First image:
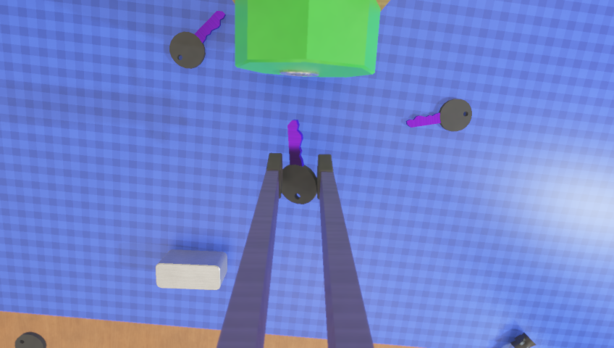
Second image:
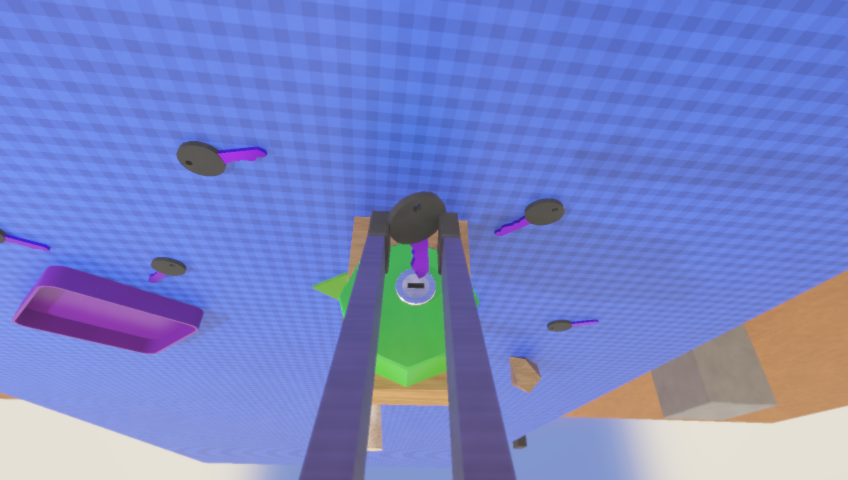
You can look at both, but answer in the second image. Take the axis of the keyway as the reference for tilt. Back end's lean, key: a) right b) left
b
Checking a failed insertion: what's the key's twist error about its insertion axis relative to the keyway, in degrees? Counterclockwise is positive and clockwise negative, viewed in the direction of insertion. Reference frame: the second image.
25°
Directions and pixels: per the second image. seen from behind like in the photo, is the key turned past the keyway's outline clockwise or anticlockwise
anticlockwise
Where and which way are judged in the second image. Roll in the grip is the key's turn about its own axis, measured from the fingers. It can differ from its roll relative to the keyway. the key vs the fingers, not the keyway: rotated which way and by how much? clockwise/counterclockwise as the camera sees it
counterclockwise, 25°
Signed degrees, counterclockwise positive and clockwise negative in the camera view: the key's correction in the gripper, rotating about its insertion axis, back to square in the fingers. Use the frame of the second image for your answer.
-25°
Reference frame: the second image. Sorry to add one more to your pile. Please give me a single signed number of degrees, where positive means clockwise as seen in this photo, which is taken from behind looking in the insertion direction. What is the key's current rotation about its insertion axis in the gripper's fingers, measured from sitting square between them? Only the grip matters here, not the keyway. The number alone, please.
-25
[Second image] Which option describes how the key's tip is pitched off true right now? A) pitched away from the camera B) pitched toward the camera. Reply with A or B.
B
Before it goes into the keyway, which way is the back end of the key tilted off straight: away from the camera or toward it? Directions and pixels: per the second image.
The back end is tilted 9° away from the camera.
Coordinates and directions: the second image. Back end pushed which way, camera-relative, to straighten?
Toward the camera.
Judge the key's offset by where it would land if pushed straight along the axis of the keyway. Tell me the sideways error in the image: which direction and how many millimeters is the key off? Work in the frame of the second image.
Right, 1.8 mm
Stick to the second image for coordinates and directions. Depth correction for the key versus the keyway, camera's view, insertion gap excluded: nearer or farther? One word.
farther
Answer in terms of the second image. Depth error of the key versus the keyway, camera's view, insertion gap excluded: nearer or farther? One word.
nearer
